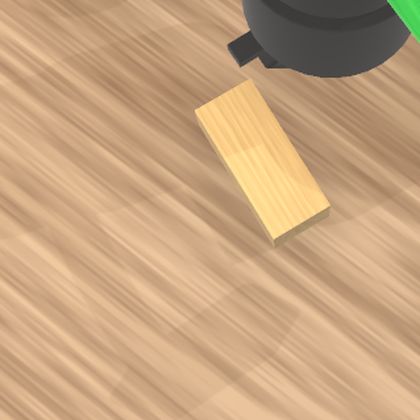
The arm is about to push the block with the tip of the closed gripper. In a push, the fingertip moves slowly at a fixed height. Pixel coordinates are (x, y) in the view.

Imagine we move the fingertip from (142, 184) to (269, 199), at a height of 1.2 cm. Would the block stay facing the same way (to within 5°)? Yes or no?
No
